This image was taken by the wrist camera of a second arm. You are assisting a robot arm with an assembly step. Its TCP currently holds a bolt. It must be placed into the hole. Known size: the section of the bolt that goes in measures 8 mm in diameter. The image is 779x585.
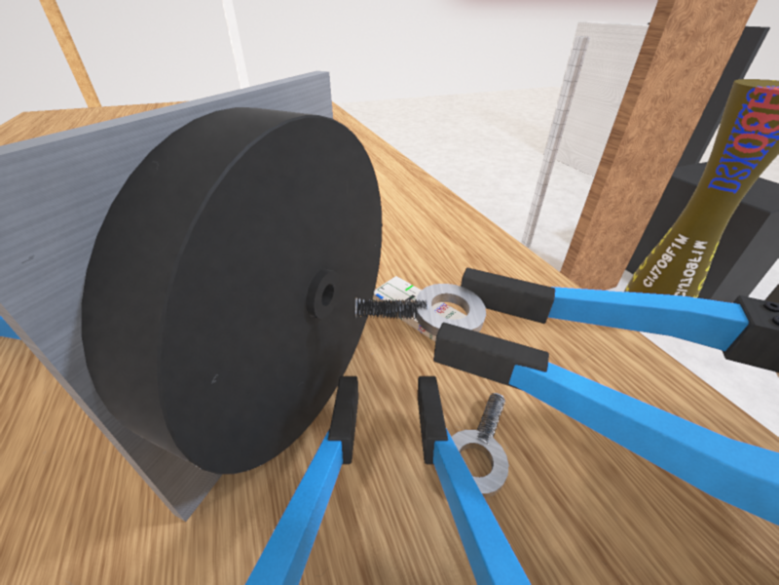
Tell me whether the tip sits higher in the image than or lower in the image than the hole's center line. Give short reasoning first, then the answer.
Tip at [355, 308], hole at [327, 295]
Gap along the axis ≈ 12.0 mm
Pushed straight in, it lands at [328, 299]
Its miss has a component of 4.6 px down in the image
Scale that way ≈ 2.58 px/mm
Offset = 4.6 / 2.58 = 1.8 mm
Answer: Lower
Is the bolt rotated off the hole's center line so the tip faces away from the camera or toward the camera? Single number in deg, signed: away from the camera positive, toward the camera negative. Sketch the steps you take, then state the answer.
If it were straight, the bolt would be seen about 68° from end-on
It's seen about 89° from end-on
Its tail end leans 89 - 68 = 21° away from the camera, so its tip points toward the camera
Answer: -21
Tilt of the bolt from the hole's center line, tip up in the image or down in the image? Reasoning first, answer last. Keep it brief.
Tip at [355, 308]
50 mm back along its center line: [483, 311]
If it were straight, that would be at [486, 347]
The difference has a component of 35.5 px up in the image
At about 2.74 px/mm, that's 35.5 / 2.74 = 13.0 mm
Its tail end leans asin(13.0 / 50) = 15° that way, so its tip points down in the image
Answer: Down
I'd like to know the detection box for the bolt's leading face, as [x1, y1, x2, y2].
[354, 298, 355, 318]
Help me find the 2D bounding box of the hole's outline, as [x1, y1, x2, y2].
[321, 283, 333, 306]
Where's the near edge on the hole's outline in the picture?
[322, 293]
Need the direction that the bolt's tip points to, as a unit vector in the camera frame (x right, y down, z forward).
[-1.00, -0.03, -0.07]
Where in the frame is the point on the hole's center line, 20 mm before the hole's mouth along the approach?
[374, 308]
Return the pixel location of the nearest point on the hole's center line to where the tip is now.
[355, 303]
